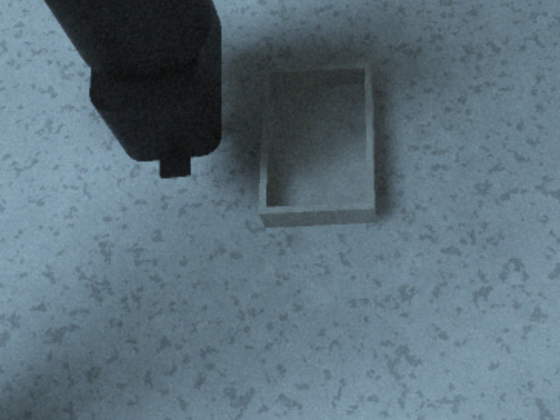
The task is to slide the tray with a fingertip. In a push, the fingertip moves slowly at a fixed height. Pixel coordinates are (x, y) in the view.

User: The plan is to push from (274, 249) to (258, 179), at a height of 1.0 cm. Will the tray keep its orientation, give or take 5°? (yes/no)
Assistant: no
